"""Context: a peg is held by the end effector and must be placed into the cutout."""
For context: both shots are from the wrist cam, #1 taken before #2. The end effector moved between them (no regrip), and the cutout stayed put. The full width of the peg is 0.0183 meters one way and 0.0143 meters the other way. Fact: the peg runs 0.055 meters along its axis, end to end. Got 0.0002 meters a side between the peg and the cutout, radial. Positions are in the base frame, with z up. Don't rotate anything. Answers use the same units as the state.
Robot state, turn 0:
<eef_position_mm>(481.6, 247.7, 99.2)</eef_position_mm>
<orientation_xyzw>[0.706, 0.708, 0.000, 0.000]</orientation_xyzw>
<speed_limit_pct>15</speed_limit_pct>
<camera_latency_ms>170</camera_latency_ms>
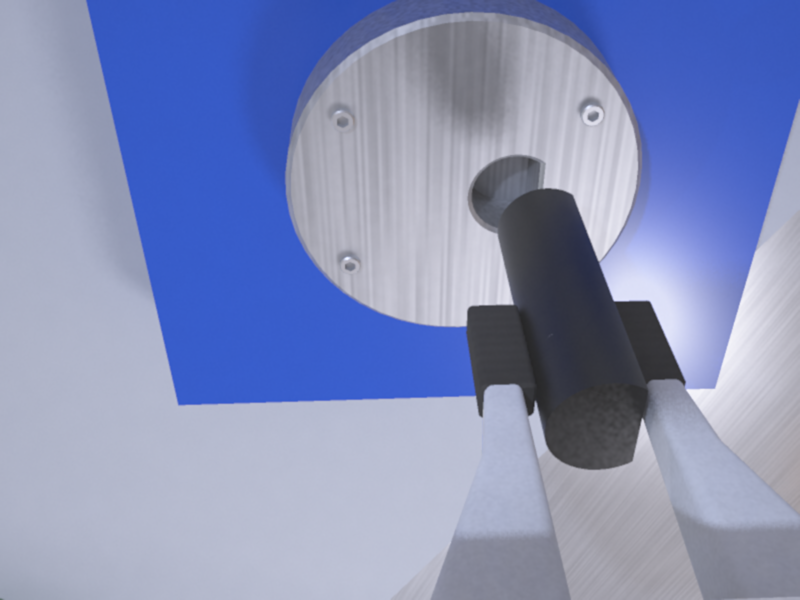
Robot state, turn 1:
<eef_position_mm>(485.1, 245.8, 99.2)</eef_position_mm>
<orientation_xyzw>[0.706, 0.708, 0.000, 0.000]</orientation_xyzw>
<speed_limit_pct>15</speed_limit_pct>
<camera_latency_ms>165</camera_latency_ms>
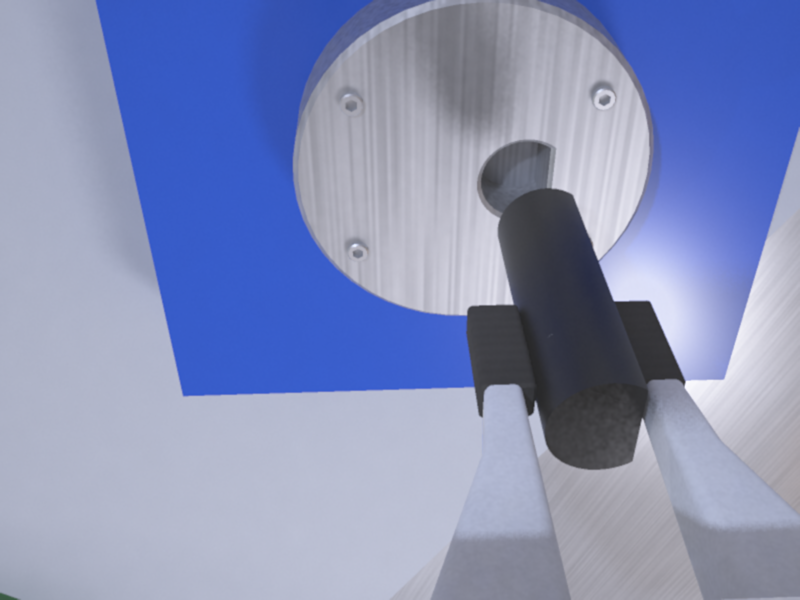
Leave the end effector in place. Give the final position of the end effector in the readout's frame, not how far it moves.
(485.1, 245.8, 99.2)

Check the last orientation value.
[0.706, 0.708, 0.000, 0.000]
